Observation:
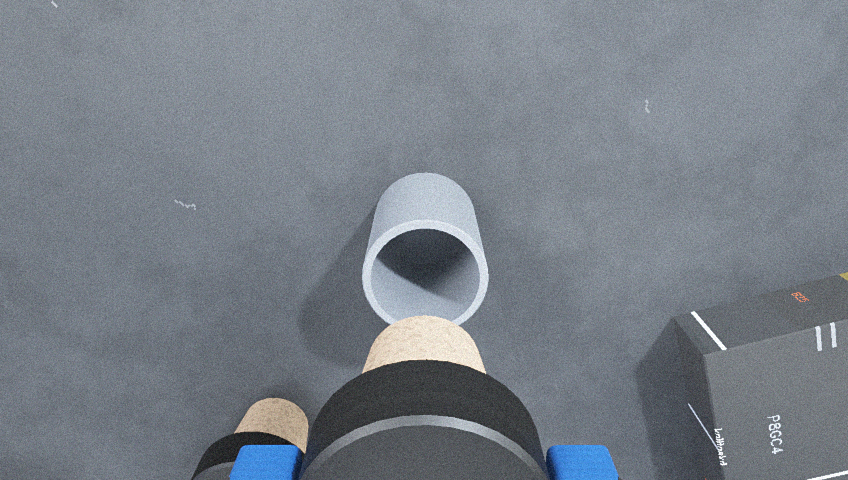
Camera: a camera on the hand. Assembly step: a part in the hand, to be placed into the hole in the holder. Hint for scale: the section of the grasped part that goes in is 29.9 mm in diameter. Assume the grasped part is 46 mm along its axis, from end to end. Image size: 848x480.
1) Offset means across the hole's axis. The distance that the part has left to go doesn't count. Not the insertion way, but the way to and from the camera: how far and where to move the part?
4.6 mm closer to the camera
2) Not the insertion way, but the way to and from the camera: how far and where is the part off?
4.6 mm too far from the camera
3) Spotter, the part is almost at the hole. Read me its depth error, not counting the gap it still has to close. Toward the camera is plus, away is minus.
-4.6 mm
